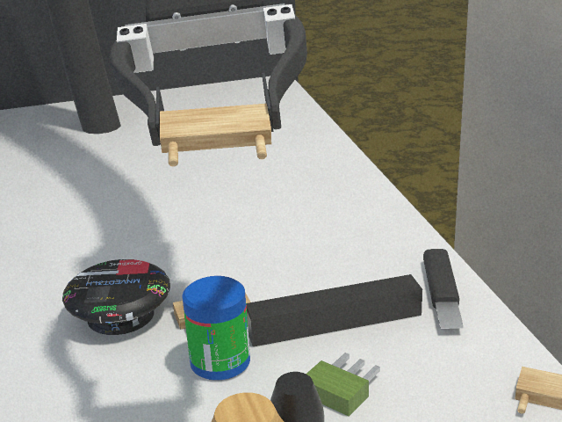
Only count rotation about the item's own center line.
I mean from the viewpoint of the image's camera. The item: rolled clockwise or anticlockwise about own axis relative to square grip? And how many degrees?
Clockwise, 4°
